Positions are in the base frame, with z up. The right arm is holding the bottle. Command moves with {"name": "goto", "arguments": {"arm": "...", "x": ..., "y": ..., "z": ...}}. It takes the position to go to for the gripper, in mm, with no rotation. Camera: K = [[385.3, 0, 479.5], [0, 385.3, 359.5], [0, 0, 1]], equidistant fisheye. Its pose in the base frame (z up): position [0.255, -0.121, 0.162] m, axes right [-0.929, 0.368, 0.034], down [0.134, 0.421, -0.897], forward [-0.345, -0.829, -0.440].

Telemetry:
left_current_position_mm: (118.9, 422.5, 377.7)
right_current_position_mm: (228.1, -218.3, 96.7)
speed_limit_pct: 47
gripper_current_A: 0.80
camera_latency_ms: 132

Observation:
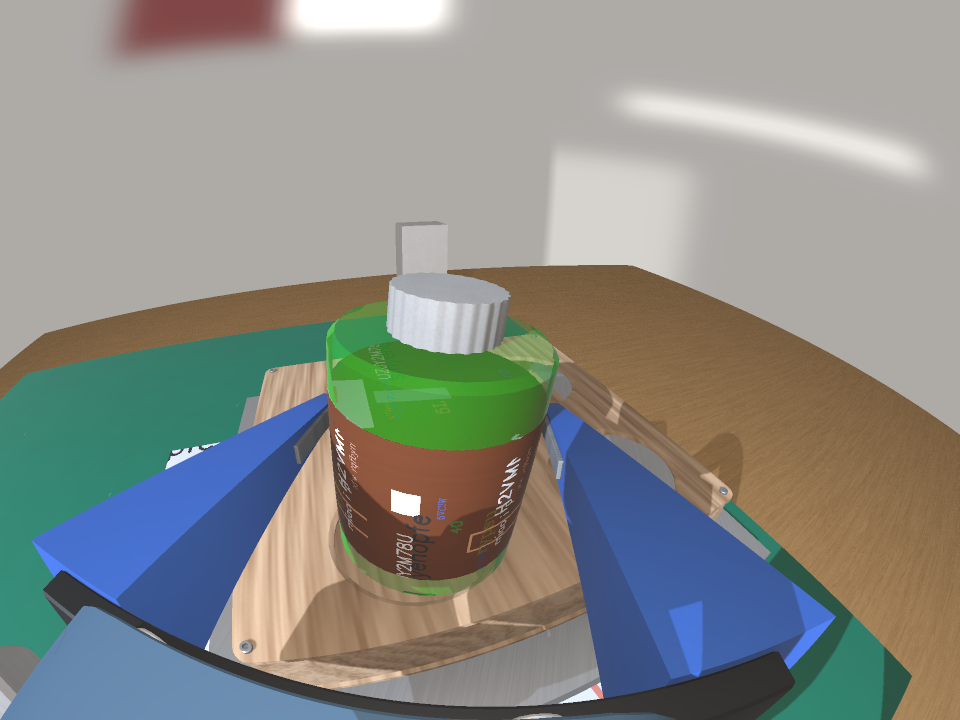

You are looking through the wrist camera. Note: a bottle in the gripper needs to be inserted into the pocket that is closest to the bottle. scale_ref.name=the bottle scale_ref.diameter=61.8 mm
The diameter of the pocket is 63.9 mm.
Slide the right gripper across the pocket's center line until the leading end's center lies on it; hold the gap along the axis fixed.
{"name": "goto", "arguments": {"arm": "right", "x": 231.3, "y": -222.6, "z": 96.7}}

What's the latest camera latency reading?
132 ms
